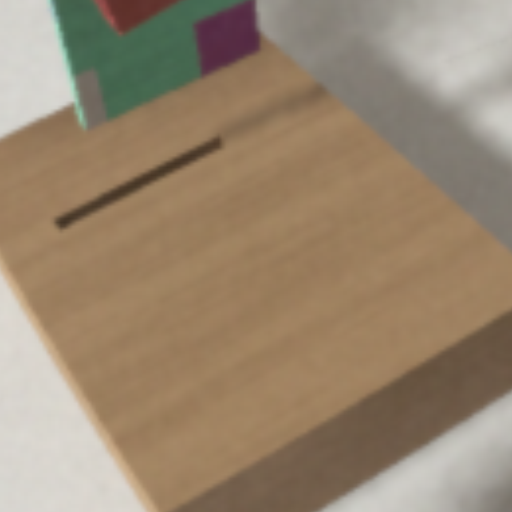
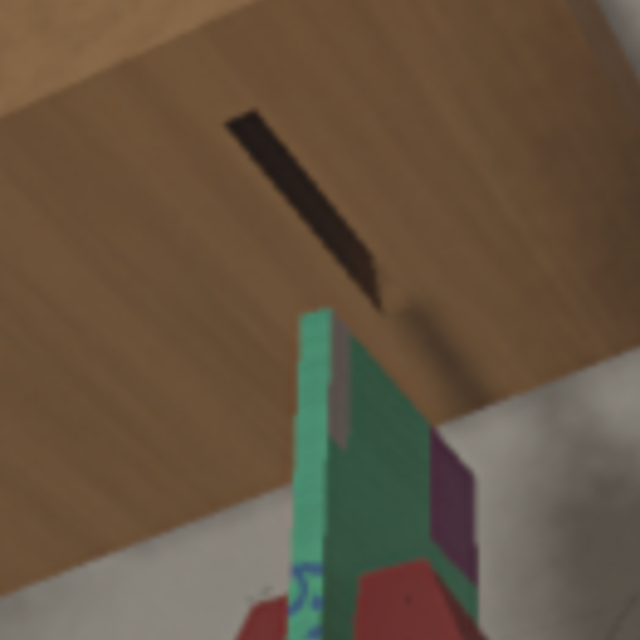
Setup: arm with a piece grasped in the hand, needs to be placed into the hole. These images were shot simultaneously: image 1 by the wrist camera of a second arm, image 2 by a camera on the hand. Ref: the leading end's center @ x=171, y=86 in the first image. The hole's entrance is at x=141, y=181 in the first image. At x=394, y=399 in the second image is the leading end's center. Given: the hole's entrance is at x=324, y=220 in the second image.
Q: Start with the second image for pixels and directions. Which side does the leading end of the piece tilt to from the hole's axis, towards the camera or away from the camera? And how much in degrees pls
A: Towards, 4°
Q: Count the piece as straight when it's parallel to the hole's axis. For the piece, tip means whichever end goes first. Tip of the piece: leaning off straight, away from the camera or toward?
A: Toward
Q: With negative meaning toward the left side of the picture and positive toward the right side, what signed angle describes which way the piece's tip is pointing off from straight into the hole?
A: +9°
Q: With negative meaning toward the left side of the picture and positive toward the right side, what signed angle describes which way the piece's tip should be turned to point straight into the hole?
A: -9°
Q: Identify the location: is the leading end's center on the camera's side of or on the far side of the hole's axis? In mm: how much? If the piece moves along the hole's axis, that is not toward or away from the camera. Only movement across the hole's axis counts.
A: Far side, 6.7 mm
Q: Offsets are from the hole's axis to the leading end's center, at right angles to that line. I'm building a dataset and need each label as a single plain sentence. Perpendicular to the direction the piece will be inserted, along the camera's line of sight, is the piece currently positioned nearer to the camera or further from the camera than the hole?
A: It is positioned further from the camera.
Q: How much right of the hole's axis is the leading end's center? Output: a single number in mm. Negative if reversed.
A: 2.8
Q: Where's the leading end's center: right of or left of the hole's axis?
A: Right
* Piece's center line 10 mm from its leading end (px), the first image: x=160, y=25
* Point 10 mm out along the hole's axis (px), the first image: x=122, y=120
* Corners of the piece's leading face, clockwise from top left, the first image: x=80, y=122, x=252, y=42, x=261, y=51, x=87, y=132
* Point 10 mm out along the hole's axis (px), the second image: x=341, y=333
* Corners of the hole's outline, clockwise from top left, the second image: x=221, y=123, x=255, y=108, x=413, y=304, x=383, y=317
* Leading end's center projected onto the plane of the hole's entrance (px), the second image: x=373, y=274
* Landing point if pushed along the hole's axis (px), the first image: x=190, y=154
